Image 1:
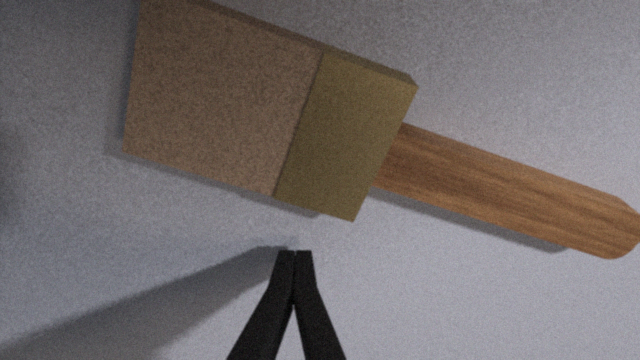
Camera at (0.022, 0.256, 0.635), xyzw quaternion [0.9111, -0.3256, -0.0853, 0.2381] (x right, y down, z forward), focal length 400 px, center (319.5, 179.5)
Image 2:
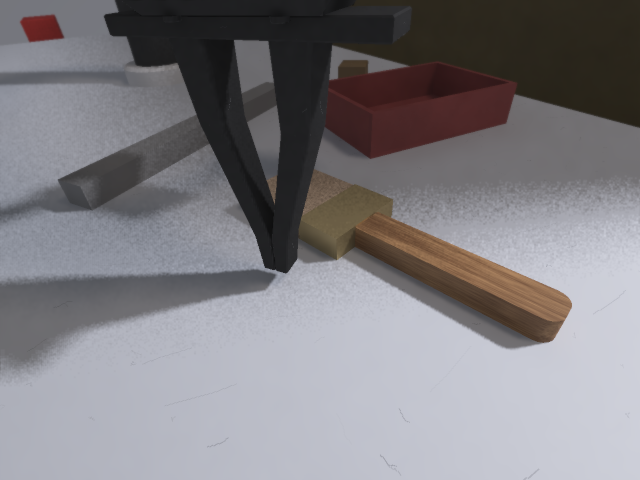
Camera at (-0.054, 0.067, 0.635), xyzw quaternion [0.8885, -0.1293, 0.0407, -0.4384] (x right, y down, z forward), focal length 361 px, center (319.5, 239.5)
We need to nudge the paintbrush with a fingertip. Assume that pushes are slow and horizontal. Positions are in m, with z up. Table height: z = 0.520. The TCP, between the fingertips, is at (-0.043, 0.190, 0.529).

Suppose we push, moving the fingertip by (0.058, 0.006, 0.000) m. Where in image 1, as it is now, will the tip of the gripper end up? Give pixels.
(432, 153)

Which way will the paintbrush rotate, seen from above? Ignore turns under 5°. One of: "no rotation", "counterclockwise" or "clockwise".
counterclockwise

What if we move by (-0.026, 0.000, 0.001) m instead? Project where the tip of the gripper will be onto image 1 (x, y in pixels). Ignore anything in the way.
(240, 300)
